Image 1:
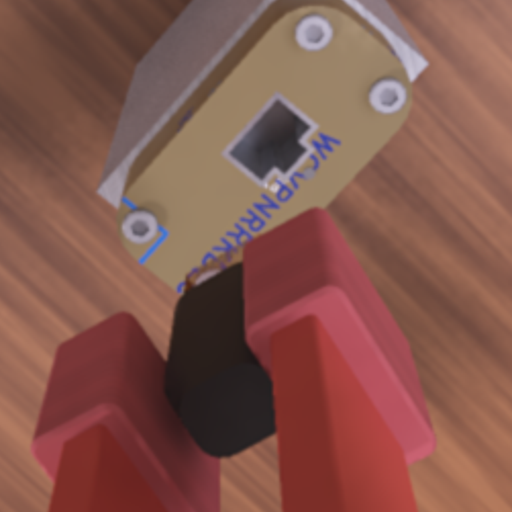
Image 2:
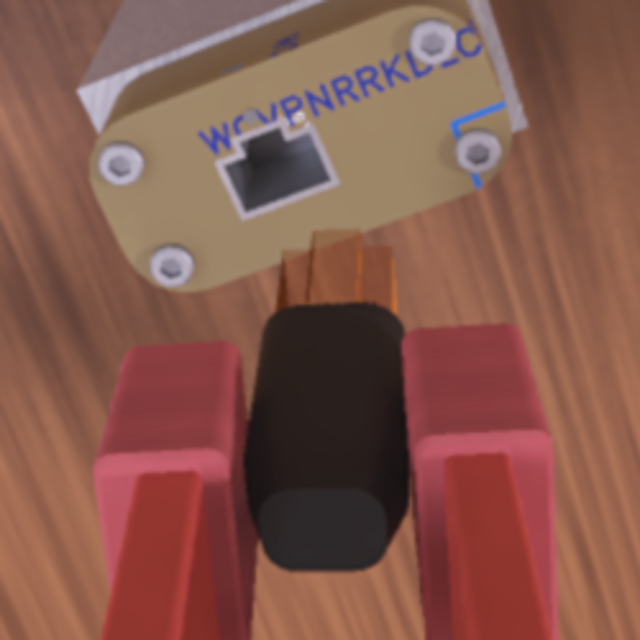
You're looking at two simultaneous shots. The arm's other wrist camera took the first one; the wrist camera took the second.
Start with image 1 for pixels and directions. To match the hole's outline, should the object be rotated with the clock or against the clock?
against

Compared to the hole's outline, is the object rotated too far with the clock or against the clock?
with

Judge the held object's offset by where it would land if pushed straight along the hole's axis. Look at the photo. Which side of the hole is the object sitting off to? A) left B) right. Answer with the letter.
A

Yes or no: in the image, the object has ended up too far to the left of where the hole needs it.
Yes

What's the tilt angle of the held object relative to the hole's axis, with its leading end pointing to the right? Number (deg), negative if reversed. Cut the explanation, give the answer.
0

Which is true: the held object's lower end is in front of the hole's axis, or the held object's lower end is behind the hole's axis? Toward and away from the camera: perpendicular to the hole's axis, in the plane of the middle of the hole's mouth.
Behind

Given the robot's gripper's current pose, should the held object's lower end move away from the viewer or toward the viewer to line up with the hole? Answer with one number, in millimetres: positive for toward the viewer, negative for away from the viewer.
6.9

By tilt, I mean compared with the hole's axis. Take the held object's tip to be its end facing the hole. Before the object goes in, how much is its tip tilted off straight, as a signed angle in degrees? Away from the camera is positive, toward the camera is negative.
+4°

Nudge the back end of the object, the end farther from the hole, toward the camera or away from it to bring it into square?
Away from it

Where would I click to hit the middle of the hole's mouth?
[269, 140]

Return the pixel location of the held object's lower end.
[234, 272]

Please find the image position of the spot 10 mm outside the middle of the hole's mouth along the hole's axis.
[271, 159]

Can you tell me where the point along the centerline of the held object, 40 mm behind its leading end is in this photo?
[233, 404]

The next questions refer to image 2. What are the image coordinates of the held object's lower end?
[340, 273]

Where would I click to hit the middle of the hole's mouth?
[277, 173]

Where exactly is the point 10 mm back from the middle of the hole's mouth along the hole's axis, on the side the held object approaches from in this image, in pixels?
[273, 203]

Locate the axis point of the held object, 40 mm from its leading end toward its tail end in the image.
[324, 518]

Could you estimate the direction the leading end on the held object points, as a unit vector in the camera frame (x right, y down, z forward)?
[0.08, -0.42, 0.90]

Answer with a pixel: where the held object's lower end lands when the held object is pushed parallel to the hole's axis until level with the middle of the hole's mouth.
[341, 146]

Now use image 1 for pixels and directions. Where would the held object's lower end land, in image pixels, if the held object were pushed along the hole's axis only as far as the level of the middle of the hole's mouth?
[234, 181]

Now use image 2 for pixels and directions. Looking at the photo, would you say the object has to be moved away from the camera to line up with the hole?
Yes

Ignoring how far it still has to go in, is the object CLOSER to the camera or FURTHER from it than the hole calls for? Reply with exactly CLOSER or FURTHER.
CLOSER
